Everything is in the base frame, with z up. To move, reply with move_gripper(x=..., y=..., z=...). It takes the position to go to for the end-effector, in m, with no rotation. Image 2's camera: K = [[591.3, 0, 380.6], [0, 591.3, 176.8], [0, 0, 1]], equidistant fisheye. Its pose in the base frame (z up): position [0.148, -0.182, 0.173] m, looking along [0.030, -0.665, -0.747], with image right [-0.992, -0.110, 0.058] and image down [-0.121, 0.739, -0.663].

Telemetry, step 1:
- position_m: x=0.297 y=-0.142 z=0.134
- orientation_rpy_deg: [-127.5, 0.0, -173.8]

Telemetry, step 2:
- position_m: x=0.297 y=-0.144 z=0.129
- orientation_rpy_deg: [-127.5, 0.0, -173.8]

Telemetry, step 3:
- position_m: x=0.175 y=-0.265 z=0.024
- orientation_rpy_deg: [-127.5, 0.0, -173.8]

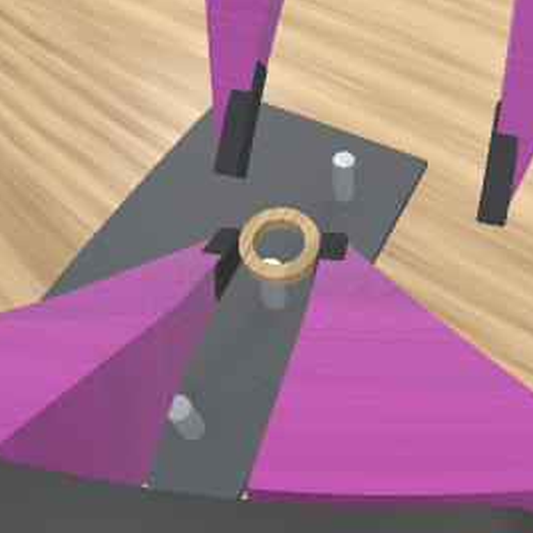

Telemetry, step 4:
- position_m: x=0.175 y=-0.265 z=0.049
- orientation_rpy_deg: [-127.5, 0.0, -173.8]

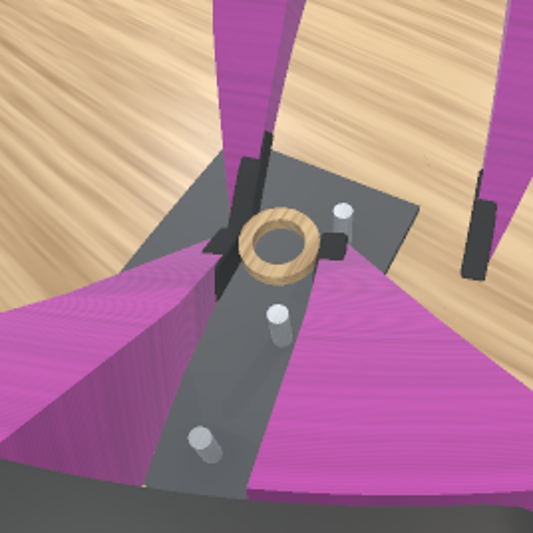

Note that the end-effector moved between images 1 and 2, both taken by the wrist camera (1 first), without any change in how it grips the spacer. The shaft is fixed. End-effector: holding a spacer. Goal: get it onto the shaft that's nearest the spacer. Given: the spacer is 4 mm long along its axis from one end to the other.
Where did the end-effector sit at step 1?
x=0.297 y=-0.142 z=0.134
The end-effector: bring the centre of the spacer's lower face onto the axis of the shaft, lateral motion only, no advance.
move_gripper(x=0.178, y=-0.264, z=0.049)
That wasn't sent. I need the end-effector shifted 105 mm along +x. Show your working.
Now at x=0.175 y=-0.265 z=0.049
Move by x=0.105 y=0.000 z=0.000
x: 0.175 + 0.105 = 0.280
y: -0.265 + 0.000 = -0.265
z: 0.049 + 0.000 = 0.049
Final answer: move_gripper(x=0.280, y=-0.265, z=0.049)
